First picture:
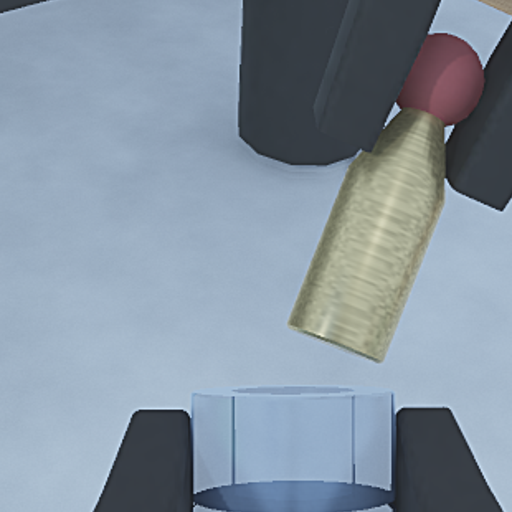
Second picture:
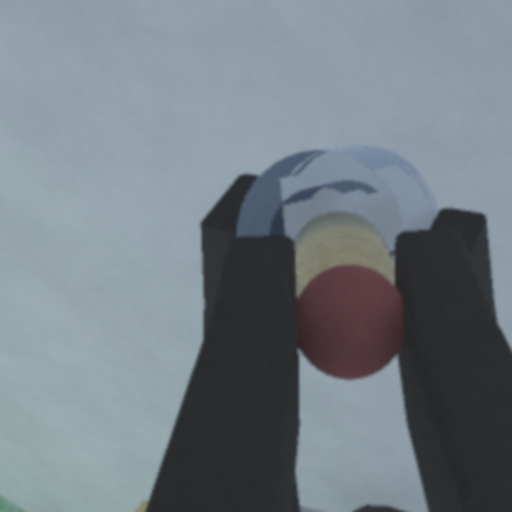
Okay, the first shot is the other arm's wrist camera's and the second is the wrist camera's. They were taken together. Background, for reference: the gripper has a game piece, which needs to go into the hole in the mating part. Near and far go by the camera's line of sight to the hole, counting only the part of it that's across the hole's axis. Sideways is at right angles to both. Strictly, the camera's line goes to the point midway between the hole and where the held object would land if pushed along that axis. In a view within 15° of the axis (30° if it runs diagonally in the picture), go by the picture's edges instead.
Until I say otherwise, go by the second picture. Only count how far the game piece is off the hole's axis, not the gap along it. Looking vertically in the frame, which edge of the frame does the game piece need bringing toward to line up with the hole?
The top edge
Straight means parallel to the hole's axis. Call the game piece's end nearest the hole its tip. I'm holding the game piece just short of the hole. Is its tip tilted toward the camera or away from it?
Away from the camera.
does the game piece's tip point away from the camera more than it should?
yes
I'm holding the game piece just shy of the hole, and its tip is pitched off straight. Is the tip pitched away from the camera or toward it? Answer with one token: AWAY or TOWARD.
AWAY
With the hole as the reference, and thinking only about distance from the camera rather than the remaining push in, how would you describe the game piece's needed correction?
Further from the camera
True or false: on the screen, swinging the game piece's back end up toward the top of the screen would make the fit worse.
False
